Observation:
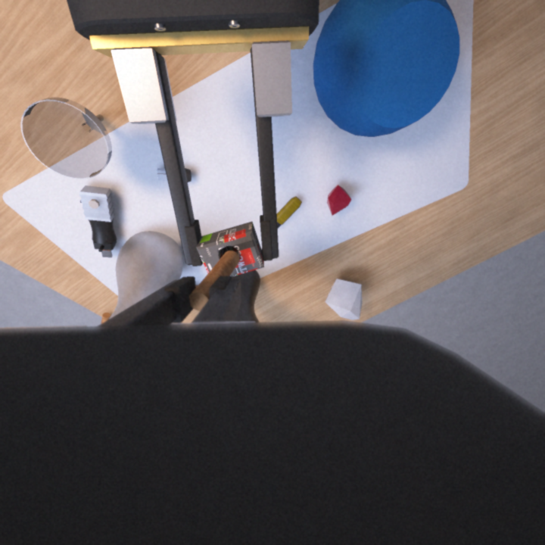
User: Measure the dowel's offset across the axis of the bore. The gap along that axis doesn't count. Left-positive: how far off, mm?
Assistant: -1.7 mm
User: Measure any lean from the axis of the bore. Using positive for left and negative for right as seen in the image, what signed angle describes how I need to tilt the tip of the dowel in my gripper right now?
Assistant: 13.0°
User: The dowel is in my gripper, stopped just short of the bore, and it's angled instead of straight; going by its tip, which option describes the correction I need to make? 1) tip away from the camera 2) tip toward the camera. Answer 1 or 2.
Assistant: 1
